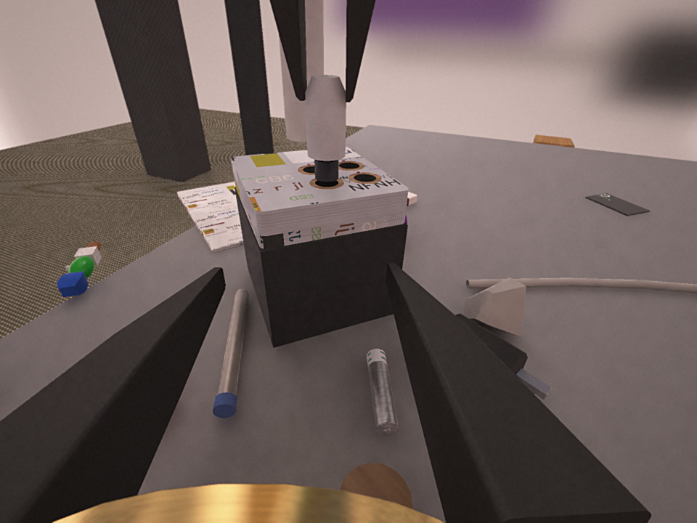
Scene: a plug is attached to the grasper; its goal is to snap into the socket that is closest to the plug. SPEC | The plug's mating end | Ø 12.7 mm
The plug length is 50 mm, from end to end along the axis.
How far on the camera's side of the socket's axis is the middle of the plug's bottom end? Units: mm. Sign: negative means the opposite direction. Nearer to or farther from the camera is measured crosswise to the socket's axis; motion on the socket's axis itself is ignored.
0

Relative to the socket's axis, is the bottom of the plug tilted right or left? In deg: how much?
0 degrees

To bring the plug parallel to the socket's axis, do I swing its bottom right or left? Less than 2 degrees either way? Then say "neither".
neither

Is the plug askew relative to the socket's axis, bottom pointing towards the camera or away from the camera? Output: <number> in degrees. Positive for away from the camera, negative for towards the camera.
0
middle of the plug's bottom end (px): [326, 181]
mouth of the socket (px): [326, 182]
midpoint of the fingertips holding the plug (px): [325, 100]
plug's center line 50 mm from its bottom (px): [325, 77]
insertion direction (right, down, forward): [-0.02, 0.84, 0.55]
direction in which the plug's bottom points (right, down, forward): [-0.02, 0.84, 0.54]
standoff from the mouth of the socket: 1 mm
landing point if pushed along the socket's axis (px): [326, 182]
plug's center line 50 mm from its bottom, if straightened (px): [325, 77]
